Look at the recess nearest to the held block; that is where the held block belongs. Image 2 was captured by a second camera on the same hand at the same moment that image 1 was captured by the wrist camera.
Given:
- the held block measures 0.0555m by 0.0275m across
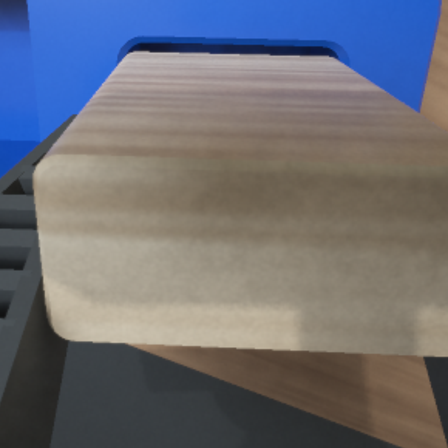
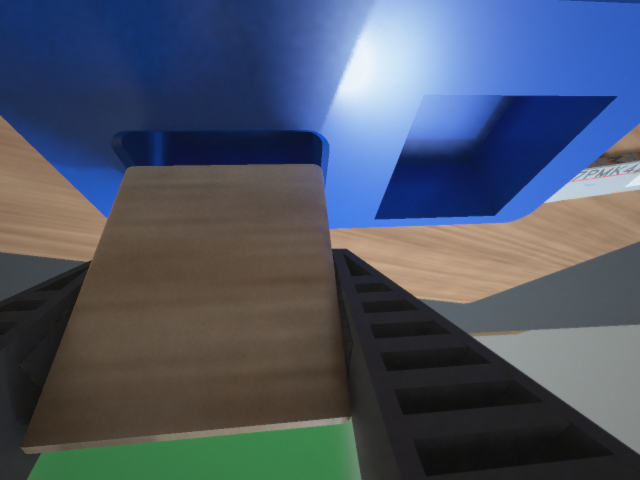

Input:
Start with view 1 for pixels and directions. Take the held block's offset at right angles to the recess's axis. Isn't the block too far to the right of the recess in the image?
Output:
No
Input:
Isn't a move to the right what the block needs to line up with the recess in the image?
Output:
Yes
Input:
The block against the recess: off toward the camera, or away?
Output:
toward the camera
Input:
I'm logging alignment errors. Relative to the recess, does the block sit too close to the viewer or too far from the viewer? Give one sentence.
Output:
It sits too close to the viewer.
